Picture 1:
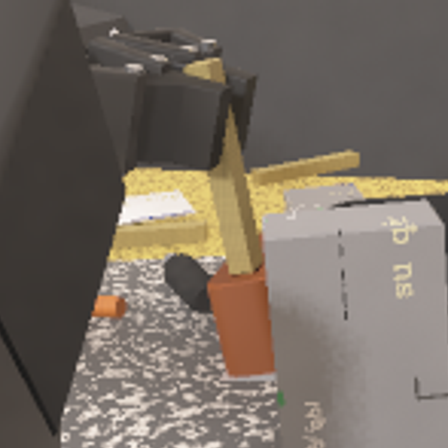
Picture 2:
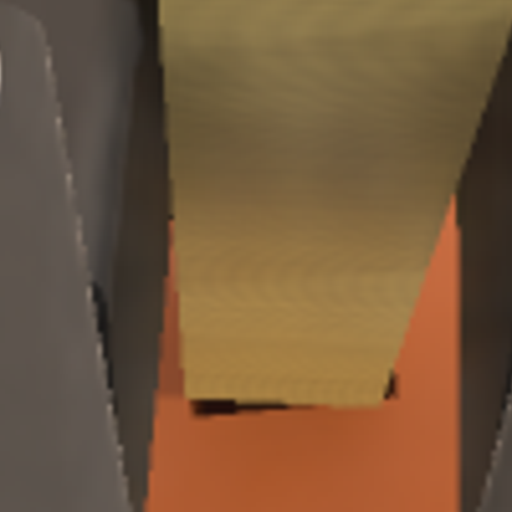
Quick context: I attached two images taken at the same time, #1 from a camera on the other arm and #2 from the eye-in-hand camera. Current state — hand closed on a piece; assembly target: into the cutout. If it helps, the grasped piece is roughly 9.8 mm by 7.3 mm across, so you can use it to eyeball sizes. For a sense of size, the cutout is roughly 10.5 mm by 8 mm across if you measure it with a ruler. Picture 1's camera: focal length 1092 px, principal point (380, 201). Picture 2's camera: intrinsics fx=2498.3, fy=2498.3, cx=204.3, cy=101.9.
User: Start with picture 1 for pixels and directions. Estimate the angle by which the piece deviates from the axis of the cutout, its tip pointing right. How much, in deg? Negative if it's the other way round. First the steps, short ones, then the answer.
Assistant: Tip at (247, 267)
50 mm back along its center line: (211, 104)
If it were straight, that would be at (211, 103)
The difference has a component of 0.2 px right
At about 3.51 px/mm, that's 0.2 / 3.51 = 0.1 mm
Its tail end leans asin(0.1 / 50) = 0° that way
=> 0

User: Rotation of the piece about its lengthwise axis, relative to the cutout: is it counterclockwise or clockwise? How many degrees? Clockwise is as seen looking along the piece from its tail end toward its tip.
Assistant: clockwise, 9°

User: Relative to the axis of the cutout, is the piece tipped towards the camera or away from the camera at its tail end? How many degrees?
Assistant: towards, 2°
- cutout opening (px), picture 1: (247, 268)
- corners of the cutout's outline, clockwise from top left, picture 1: (238, 265), (264, 261), (257, 272), (230, 276)
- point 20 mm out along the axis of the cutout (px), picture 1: (233, 204)
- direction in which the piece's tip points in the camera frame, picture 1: [0.17, 0.95, 0.26]
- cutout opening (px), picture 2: (286, 330)
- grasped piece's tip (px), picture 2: (285, 331)
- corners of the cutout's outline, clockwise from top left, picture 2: (177, 264), (380, 243), (398, 397), (191, 418)
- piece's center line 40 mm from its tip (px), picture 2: (314, 99)
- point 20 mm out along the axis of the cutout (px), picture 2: (284, 240)
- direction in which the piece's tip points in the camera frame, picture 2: [0.00, 0.29, 0.96]
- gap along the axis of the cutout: 0.4 mm
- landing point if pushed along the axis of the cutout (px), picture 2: (285, 333)
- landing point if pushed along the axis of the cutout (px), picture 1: (247, 268)
